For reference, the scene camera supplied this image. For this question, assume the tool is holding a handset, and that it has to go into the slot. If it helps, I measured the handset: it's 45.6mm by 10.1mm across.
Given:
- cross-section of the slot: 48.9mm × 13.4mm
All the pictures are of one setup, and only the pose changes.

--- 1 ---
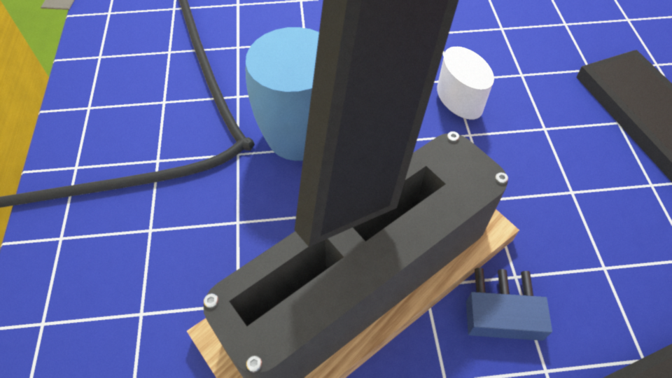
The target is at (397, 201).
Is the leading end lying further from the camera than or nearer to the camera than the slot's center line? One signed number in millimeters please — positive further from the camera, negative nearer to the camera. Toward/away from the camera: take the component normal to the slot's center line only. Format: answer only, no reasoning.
-22.0
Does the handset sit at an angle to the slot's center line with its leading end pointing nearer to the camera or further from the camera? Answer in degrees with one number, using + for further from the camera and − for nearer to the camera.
-16
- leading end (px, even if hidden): (347, 221)
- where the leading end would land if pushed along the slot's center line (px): (346, 238)
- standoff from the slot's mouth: 15.4 mm

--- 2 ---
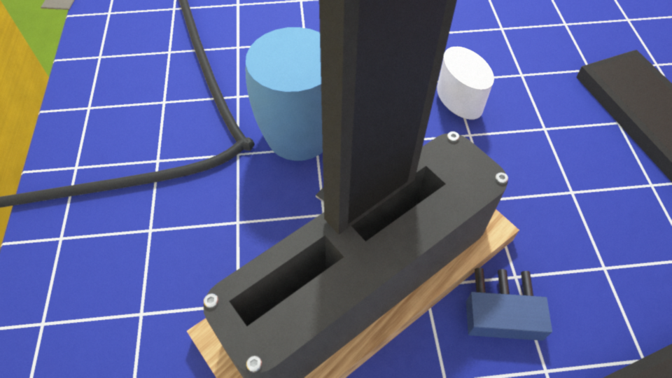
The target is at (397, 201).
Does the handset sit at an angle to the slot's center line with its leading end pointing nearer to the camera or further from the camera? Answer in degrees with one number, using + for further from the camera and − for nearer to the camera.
0
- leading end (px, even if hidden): (370, 200)
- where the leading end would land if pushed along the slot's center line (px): (370, 201)
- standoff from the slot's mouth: 0.2 mm

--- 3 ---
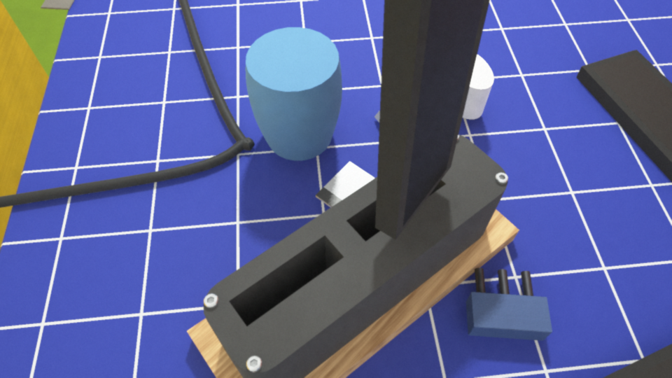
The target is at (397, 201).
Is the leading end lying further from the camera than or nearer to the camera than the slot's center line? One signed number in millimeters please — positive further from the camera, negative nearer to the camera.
-2.3
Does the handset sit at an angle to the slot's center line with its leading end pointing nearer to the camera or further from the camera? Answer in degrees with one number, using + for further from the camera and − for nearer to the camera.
0
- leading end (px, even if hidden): (414, 198)
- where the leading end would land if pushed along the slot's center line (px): (411, 209)
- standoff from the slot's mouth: 9.4 mm

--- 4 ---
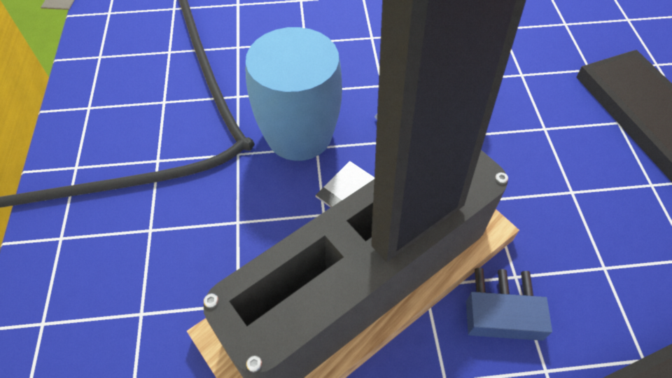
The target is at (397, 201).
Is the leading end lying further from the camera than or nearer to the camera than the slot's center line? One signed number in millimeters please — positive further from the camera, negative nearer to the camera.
-11.1
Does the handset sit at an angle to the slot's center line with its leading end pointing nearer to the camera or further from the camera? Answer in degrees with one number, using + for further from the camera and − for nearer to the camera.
-2
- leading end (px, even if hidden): (418, 227)
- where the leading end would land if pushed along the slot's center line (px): (418, 228)
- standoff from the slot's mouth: 1.1 mm

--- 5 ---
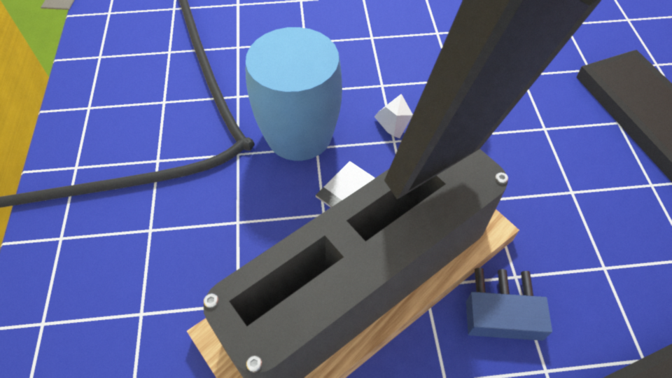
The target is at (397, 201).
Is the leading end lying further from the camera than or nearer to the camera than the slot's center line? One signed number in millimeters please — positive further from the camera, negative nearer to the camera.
14.3
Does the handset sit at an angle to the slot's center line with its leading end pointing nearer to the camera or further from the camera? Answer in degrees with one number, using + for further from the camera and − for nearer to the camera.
14
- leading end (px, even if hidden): (432, 165)
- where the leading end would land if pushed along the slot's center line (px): (427, 182)
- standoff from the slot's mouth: 13.2 mm

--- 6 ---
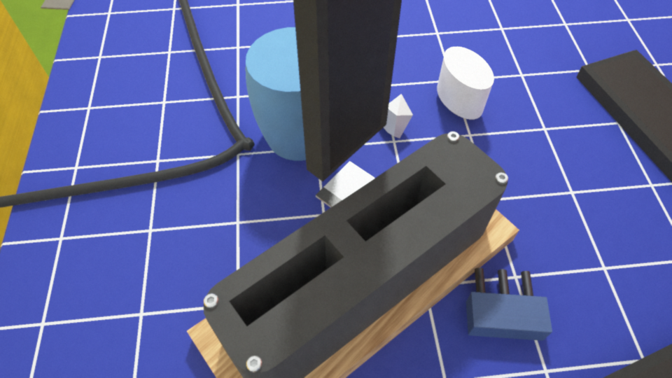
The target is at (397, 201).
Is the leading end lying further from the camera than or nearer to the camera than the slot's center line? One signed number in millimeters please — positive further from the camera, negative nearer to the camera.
23.9
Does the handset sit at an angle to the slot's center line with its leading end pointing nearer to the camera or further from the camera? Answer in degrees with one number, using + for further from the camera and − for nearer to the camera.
0
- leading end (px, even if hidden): (347, 148)
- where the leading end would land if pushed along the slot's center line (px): (347, 155)
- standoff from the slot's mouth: 5.2 mm

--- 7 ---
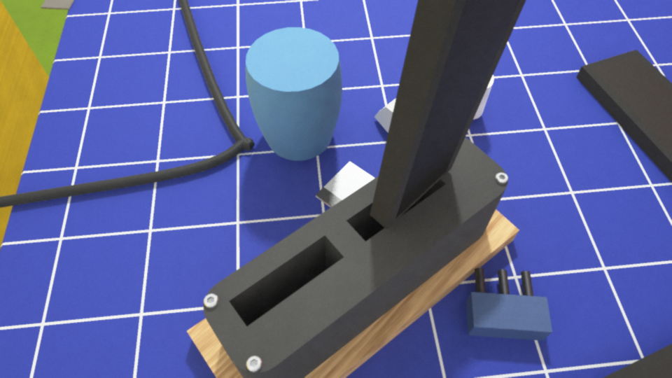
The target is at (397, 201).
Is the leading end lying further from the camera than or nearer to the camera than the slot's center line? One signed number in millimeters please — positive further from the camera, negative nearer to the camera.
6.1
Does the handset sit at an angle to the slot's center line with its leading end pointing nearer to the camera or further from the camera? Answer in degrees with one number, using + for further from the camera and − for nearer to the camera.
3
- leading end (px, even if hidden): (411, 192)
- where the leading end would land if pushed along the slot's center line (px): (411, 193)
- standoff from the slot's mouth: 0.6 mm

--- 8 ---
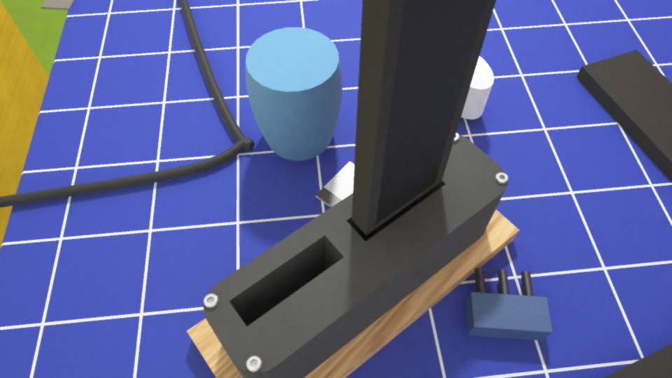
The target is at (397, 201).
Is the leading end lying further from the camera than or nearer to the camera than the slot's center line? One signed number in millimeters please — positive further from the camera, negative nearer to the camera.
0.0
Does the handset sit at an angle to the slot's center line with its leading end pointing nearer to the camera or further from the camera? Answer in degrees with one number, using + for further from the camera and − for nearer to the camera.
0
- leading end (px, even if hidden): (397, 201)
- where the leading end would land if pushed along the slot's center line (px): (397, 201)
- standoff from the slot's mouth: 0.2 mm
